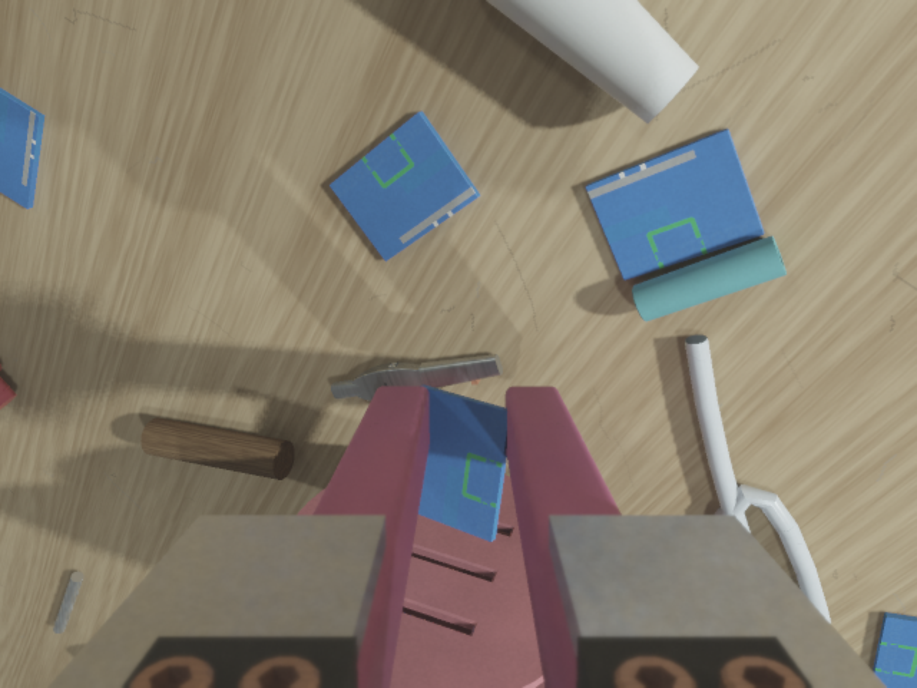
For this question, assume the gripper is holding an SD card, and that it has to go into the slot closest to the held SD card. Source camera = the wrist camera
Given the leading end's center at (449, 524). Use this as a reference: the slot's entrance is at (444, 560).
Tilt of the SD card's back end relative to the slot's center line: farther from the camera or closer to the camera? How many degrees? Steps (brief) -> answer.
If it were straight, the SD card would be seen about 47° from end-on
It's seen about 63° from end-on
Its back end leans 63 - 47 = 16° farther from the camera, so its leading end points closer to the camera
Answer: Farther, 16°

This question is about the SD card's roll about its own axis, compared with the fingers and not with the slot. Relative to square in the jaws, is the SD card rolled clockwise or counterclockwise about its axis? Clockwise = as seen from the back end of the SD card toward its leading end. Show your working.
Across its leading end, its midline runs from (407, 508) to (493, 541)
Square in the fingers, that would run from (399, 518) to (498, 529)
So it's rolled about 29° clockwise
Answer: Clockwise

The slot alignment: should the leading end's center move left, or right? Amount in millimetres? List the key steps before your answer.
Leading end at (449, 524), slot at (444, 560)
Gap along the axis ≈ 10.0 mm
Pushed straight in, it lands at (445, 554)
Its miss has a component of 0.8 px right
Scale that way ≈ 4.07 px/mm
Offset = 0.8 / 4.07 = 0.2 mm
Answer: Left, 0.2 mm

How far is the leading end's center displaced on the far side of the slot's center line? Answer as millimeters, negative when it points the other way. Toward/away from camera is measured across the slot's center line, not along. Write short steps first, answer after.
Leading end at (449, 524), slot at (444, 560)
Gap along the axis ≈ 10.0 mm
Pushed straight in, it lands at (445, 554)
Its miss has a component of 5.7 px farther from the camera
Scale that way ≈ 3.06 px/mm
Offset = 5.7 / 3.06 = 1.9 mm
Answer: +1.9

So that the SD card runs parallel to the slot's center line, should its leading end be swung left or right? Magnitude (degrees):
Right, 1°

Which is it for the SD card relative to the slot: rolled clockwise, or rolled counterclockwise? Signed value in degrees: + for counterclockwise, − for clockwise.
-13

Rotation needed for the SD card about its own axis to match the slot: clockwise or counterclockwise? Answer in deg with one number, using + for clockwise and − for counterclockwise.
-13

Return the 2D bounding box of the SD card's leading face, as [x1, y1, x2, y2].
[405, 507, 495, 542]

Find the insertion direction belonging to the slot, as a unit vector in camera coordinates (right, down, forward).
[-0.09, 0.87, 0.48]

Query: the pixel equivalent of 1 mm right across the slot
4.1

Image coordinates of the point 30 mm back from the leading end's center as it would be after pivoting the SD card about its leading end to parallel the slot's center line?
(460, 422)

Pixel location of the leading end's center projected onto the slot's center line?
(447, 529)
